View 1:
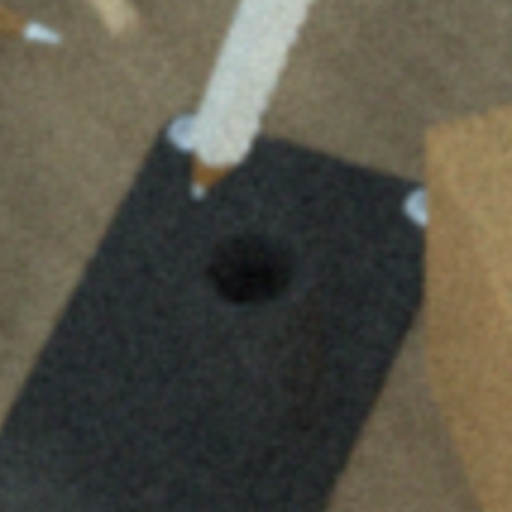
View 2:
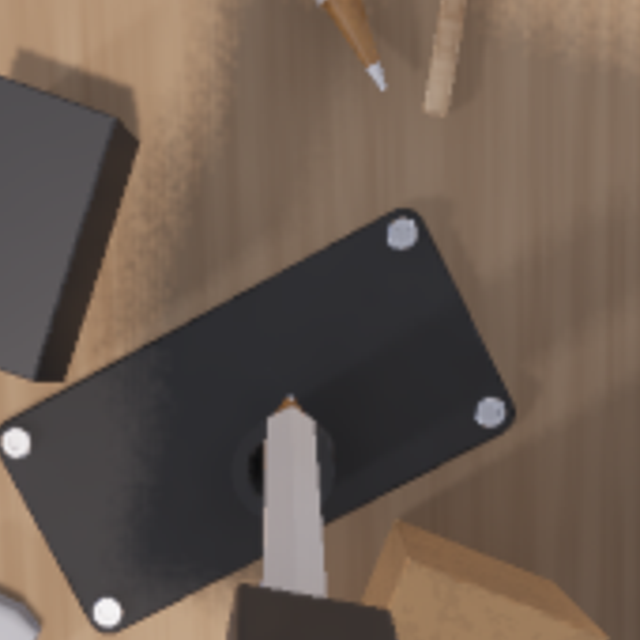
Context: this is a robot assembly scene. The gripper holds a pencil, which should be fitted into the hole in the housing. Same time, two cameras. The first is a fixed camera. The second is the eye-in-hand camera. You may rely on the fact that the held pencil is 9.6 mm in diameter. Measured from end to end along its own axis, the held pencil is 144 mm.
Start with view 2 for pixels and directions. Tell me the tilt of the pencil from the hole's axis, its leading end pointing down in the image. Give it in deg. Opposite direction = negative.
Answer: -16

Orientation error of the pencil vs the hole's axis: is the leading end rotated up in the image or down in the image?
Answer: up

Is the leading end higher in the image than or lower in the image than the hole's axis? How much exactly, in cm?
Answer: higher, 1.41 cm

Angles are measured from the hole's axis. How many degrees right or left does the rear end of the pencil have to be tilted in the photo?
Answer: 2° left.

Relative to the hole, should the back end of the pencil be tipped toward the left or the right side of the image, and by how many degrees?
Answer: Toward the left side, 2 degrees
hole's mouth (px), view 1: x=251, y=265
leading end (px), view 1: x=198, y=193
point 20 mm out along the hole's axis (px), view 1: x=246, y=193
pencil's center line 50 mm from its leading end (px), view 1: x=253, y=57
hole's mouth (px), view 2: x=283, y=471
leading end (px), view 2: x=289, y=397
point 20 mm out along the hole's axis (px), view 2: x=278, y=478
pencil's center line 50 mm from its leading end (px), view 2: x=291, y=487
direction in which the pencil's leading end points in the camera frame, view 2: [0.00, -0.43, 0.90]
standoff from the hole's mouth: 0.27 cm
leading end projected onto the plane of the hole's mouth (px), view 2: x=289, y=397
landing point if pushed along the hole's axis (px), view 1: x=198, y=203
